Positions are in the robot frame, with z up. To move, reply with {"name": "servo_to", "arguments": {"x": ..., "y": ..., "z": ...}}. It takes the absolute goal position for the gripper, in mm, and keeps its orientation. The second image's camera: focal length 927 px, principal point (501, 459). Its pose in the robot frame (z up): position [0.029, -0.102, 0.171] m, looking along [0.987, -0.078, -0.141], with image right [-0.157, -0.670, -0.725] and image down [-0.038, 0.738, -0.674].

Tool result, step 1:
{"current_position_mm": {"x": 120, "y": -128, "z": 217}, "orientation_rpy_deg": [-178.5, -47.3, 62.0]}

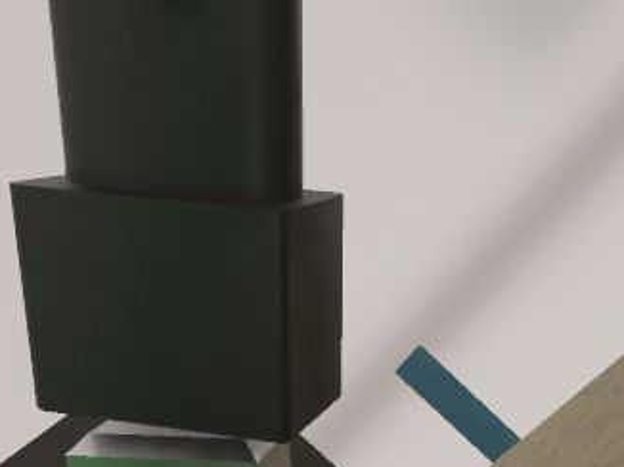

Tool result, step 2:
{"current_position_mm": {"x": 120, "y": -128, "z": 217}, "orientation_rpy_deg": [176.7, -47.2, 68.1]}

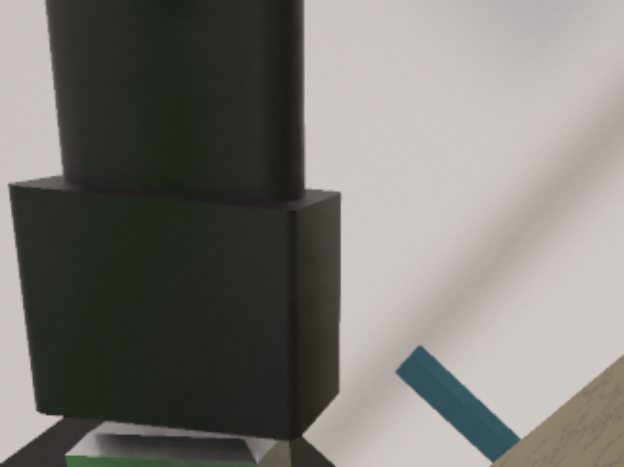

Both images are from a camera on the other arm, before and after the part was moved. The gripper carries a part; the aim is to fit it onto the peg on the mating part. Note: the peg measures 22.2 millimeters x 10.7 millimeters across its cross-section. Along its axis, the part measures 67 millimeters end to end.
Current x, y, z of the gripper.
{"x": 120, "y": -128, "z": 217}
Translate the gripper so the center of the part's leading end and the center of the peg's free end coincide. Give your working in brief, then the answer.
Now at {"x": 120, "y": -128, "z": 217}
Move by {"x": 2, "y": 4, "z": 0}
x: 120 + 2 = 122
y: -128 + 4 = -124
z: 217 + 0 = 217
Answer: {"name": "servo_to", "arguments": {"x": 122, "y": -124, "z": 217}}
